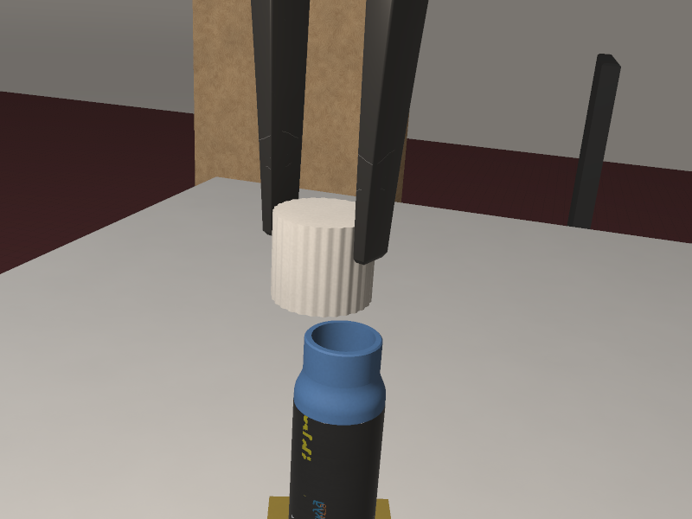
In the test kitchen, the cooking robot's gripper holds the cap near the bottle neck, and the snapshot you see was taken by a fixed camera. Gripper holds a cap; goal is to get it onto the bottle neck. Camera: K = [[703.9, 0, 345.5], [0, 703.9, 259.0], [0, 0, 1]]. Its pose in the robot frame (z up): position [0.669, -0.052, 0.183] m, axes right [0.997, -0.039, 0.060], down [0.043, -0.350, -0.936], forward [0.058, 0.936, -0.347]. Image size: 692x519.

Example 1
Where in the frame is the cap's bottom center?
(321, 295)
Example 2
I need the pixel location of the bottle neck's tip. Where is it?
(343, 336)
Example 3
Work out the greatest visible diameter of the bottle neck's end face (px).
75 px
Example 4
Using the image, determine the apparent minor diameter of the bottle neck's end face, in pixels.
34 px
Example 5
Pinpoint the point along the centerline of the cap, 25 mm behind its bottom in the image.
(325, 218)
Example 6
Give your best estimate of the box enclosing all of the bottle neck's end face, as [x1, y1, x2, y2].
[306, 320, 381, 354]
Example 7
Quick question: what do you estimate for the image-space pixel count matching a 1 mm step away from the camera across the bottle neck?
1.4
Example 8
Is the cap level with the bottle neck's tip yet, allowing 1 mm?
no
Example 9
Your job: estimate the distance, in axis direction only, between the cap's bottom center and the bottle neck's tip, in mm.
15.2 mm
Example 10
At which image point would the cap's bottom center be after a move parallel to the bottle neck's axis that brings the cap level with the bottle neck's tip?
(319, 340)
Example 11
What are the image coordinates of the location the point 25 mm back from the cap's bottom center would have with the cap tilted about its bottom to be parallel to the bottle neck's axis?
(325, 218)
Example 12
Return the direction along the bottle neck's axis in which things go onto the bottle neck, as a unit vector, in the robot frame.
[0.00, 0.00, -1.00]
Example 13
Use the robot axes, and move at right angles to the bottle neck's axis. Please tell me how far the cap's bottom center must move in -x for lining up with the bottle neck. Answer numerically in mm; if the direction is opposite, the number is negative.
-7.9
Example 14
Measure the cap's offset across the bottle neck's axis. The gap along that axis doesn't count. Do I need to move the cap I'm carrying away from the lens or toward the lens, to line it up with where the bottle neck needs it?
I need to move it away from the lens.
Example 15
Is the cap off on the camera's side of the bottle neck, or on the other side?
the camera's side
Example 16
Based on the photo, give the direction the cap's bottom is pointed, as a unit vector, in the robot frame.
[0.00, 0.00, -1.00]
